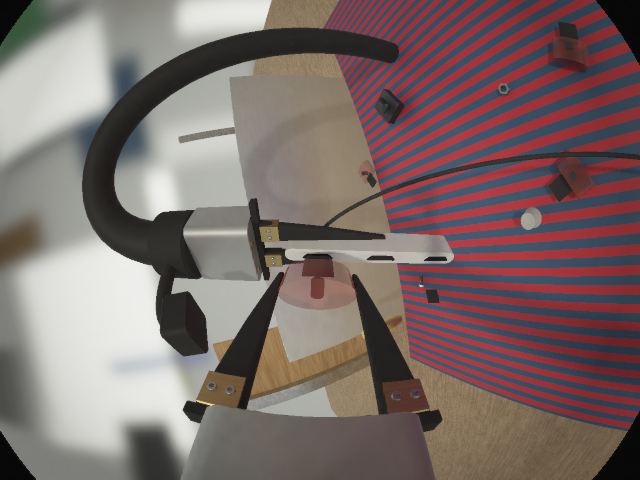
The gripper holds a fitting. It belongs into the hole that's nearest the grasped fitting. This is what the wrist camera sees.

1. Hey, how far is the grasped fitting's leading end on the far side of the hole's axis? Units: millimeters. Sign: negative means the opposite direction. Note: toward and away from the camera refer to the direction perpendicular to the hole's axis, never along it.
0.3
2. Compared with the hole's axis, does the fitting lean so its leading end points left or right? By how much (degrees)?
0 deg
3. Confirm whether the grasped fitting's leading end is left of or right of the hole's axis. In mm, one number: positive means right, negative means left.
0.8
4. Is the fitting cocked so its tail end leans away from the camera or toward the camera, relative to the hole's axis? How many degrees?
Toward, 20 deg
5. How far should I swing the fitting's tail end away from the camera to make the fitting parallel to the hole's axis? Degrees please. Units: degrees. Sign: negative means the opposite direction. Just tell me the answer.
20
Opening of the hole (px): [317, 256]
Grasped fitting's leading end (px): [318, 258]
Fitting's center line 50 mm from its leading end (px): [317, 288]
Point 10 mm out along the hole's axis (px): [317, 264]
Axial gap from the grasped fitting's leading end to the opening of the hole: 1.9 mm
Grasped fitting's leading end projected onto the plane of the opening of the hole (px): [318, 256]
